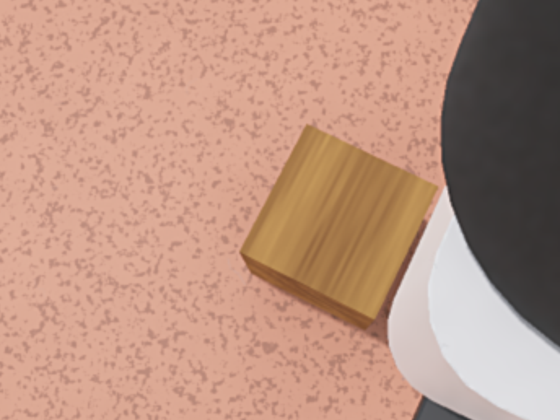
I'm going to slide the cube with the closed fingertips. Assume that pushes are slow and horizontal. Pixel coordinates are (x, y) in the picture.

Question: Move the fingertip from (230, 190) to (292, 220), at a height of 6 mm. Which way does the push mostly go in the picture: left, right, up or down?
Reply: right

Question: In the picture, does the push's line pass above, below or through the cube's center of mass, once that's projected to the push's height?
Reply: Through it

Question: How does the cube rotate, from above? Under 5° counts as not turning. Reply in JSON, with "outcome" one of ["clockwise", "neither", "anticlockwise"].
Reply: {"outcome": "neither"}
